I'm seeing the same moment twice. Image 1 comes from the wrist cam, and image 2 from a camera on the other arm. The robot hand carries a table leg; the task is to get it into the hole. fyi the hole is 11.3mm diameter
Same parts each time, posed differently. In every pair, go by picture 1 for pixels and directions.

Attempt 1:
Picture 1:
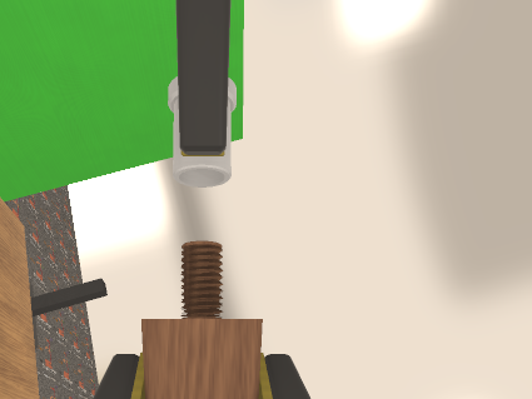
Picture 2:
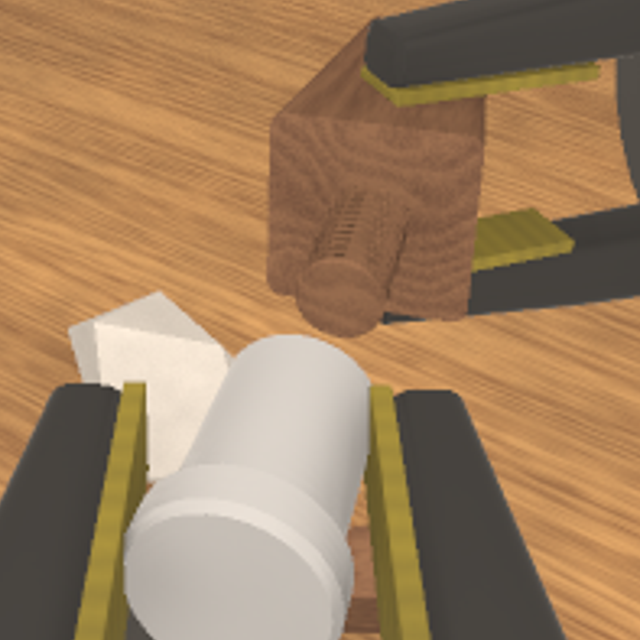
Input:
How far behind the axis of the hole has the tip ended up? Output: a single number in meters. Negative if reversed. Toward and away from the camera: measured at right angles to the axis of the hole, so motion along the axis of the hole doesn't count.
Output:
0.0000
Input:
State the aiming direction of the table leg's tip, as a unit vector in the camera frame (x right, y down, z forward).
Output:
[0.00, -0.98, 0.20]

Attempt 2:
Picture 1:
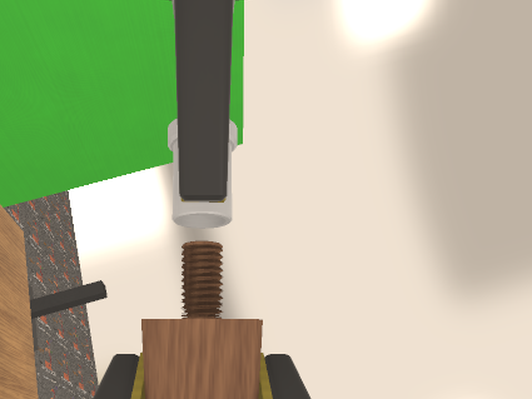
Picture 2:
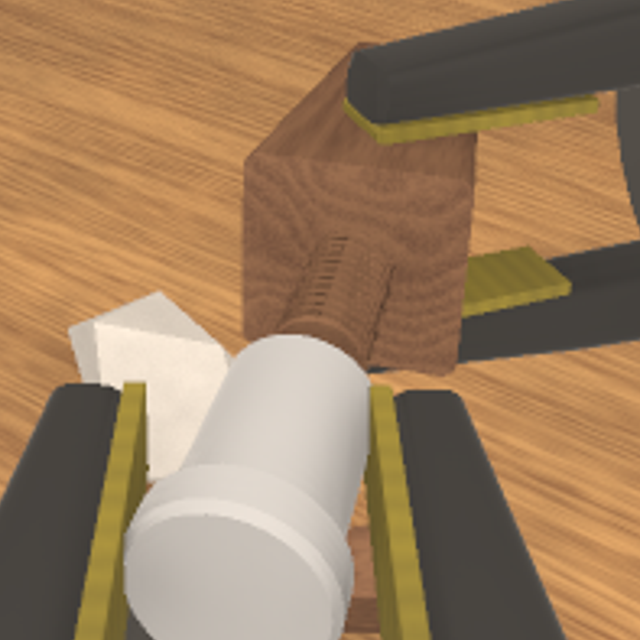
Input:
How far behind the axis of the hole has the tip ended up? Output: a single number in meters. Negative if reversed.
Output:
0.0000
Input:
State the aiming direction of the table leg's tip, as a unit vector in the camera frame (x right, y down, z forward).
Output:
[0.00, -0.98, 0.19]

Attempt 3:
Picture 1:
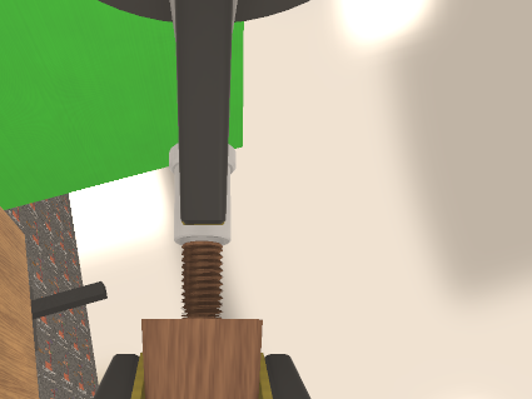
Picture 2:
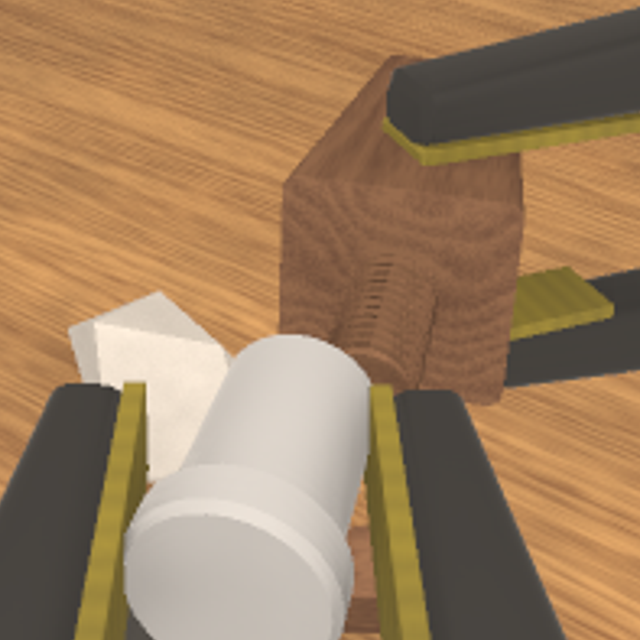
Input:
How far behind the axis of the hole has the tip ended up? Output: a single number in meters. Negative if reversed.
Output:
-0.0053
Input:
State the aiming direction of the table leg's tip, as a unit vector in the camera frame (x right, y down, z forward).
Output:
[0.00, -0.98, 0.19]

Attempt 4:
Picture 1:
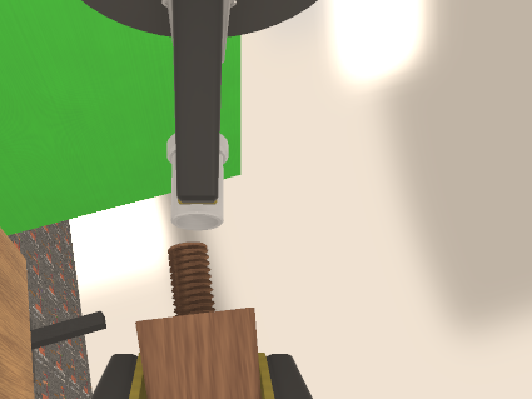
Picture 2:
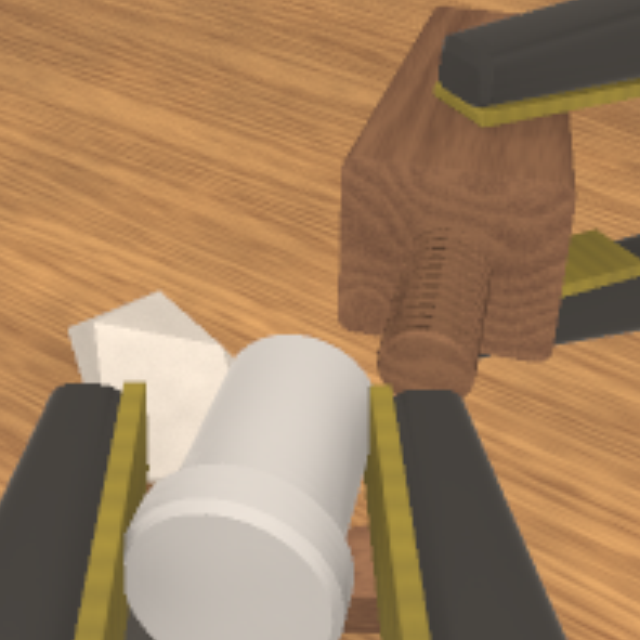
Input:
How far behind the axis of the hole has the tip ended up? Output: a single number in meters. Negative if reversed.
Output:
-0.0100
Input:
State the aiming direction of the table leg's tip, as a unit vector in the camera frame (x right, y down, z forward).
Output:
[-0.12, -0.96, 0.27]

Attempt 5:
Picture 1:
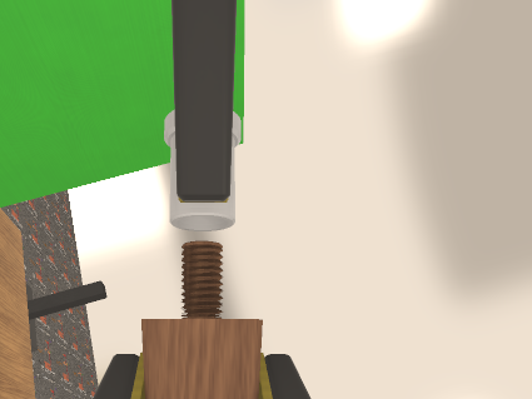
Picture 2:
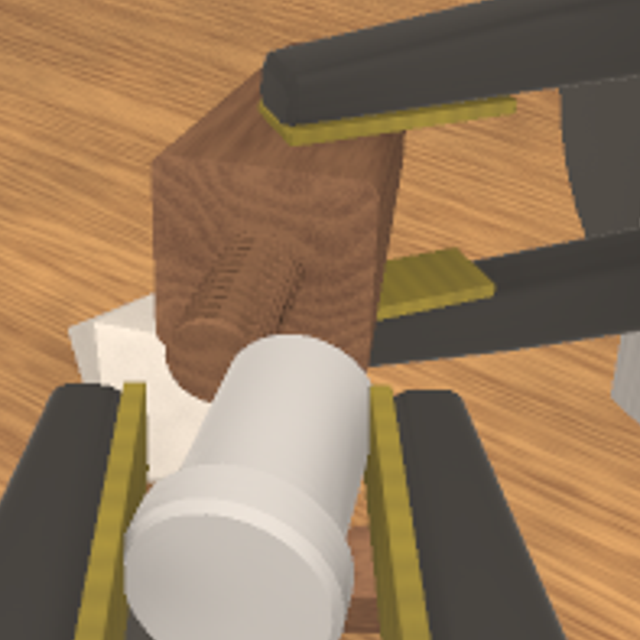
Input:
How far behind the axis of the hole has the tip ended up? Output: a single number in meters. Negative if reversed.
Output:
+0.0094
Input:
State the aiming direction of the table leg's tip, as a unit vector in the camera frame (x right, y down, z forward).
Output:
[0.00, -0.98, 0.19]

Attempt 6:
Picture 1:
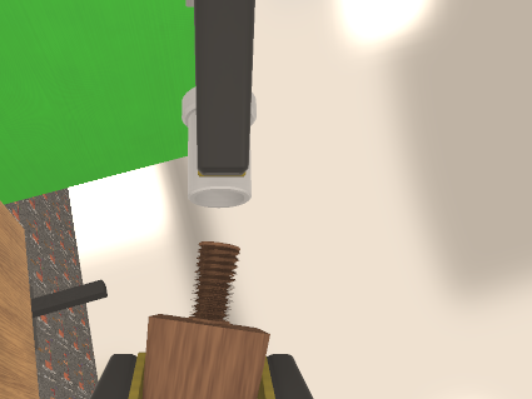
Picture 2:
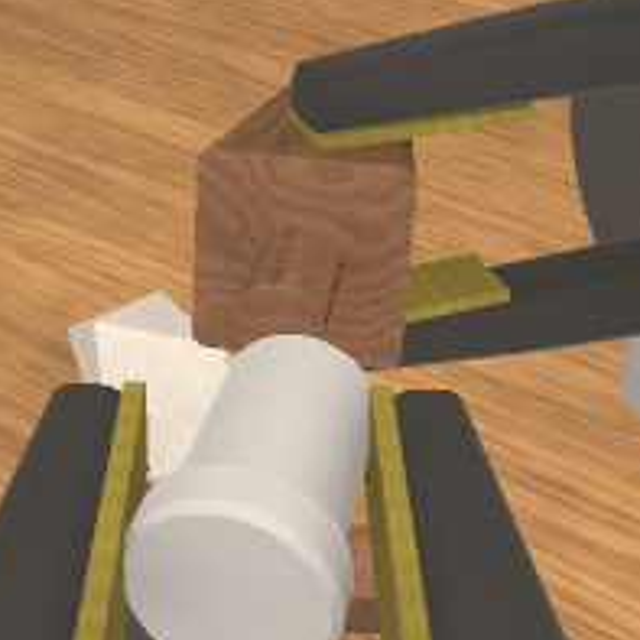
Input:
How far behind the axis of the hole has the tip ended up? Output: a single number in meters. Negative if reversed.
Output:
+0.0050
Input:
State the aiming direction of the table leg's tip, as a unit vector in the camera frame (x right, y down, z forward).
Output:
[0.14, -0.98, 0.11]
